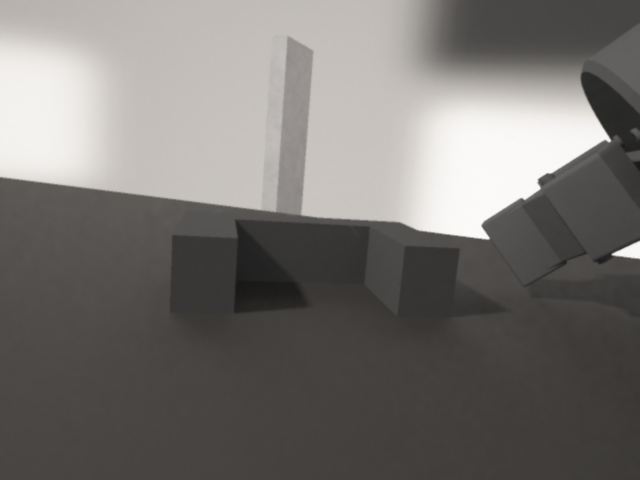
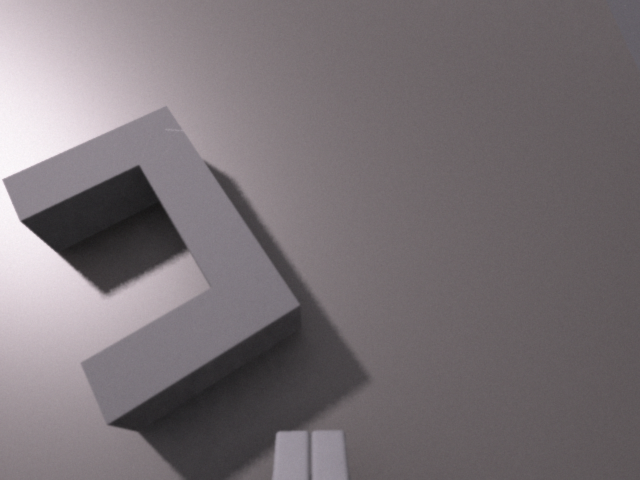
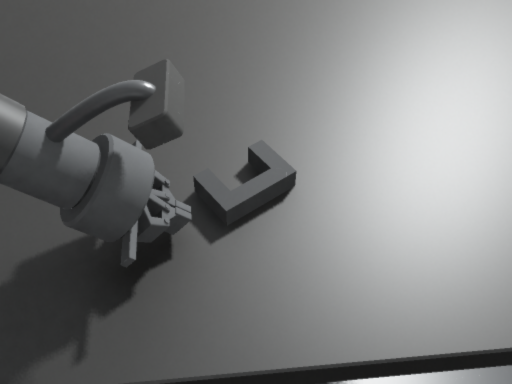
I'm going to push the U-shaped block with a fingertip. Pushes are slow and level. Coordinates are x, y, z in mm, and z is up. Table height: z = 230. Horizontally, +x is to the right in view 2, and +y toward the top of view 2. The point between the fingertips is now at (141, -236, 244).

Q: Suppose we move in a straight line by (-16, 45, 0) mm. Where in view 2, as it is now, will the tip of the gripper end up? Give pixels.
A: (253, 287)

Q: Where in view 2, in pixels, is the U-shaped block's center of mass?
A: (170, 245)

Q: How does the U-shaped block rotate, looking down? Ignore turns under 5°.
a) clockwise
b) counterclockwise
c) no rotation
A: b

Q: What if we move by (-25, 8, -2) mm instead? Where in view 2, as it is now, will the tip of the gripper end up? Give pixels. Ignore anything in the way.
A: (206, 434)
